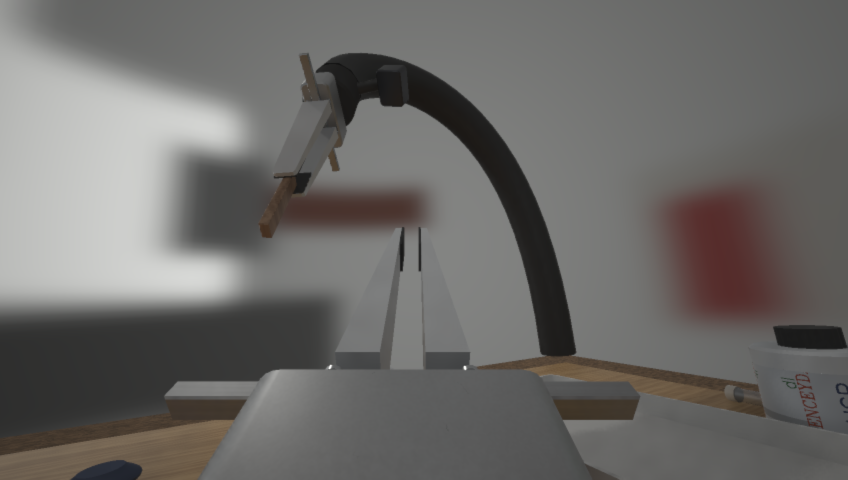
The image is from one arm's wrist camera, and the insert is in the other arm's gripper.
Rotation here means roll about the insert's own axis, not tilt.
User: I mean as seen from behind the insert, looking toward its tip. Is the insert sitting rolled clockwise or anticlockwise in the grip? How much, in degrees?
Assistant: anticlockwise, 12 degrees
